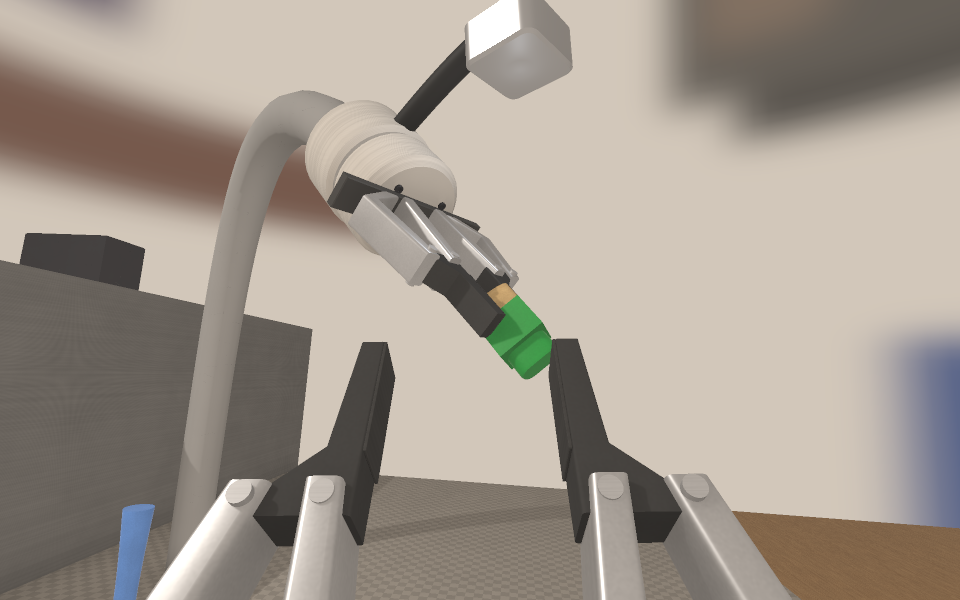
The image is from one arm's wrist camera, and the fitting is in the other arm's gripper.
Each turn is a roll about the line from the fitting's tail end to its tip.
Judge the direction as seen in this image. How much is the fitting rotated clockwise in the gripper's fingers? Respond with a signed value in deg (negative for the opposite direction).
24.6
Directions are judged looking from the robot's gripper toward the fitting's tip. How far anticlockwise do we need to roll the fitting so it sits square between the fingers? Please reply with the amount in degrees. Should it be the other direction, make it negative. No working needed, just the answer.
-24.6
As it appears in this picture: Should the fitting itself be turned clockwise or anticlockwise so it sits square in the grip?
Anticlockwise
